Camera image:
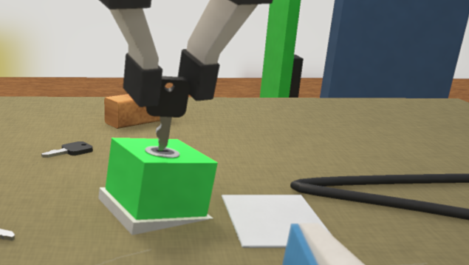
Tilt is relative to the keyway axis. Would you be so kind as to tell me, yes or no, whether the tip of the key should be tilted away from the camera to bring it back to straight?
No

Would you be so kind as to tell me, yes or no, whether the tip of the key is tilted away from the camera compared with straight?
Yes

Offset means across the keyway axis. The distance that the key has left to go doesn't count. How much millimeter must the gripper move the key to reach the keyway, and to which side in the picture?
1.3 mm to the right

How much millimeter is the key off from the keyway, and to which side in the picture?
1.3 mm to the left

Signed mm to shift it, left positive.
-1.3 mm

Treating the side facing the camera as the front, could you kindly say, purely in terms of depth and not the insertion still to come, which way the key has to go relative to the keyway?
Toward the back

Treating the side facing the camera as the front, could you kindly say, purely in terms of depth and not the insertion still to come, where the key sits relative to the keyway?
In front of it
